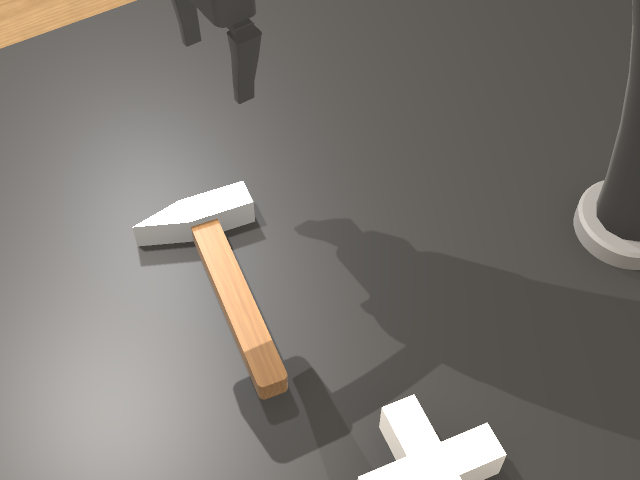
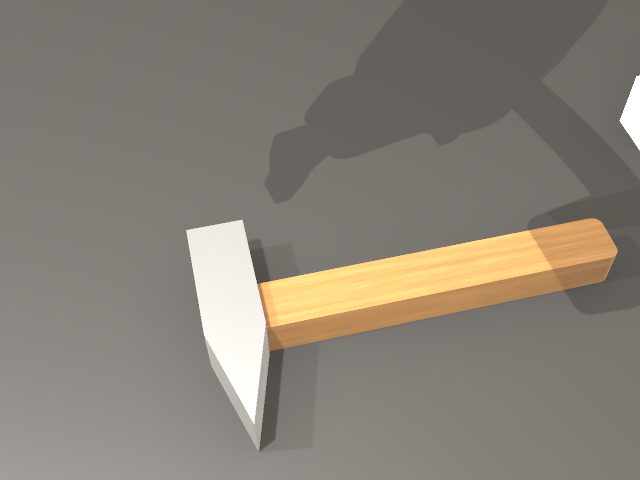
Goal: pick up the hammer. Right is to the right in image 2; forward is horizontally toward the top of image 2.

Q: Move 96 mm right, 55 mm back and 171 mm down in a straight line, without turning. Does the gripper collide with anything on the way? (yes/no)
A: no
